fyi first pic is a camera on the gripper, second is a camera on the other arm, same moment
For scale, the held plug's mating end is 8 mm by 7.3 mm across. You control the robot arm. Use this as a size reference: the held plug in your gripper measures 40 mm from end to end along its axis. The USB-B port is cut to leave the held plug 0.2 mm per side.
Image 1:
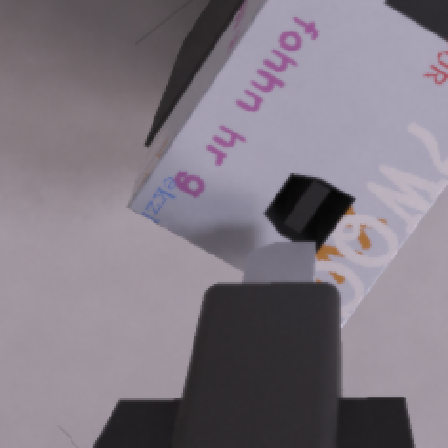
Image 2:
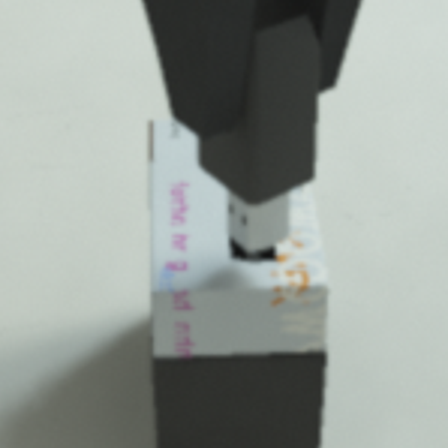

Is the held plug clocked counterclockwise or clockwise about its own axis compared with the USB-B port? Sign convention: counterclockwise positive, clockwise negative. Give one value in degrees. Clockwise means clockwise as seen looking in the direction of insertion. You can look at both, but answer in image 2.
33

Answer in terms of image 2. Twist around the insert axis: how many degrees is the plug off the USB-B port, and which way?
33°, counterclockwise

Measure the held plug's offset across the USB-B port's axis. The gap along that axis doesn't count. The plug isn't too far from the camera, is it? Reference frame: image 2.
No, it isn't.

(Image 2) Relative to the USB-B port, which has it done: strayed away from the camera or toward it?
toward
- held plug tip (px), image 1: (282, 273)
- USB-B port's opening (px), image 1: (306, 210)
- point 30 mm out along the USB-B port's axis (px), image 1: (290, 392)
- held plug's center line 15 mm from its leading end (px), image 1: (272, 365)
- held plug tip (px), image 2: (256, 235)
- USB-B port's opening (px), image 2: (252, 246)
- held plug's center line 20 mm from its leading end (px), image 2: (256, 129)
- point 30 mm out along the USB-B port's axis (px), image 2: (252, 90)
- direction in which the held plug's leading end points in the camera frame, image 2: [0.05, 0.76, 0.65]
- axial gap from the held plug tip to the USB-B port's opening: 6.0 mm
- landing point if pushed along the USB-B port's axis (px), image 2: (255, 264)
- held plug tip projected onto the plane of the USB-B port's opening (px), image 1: (286, 242)
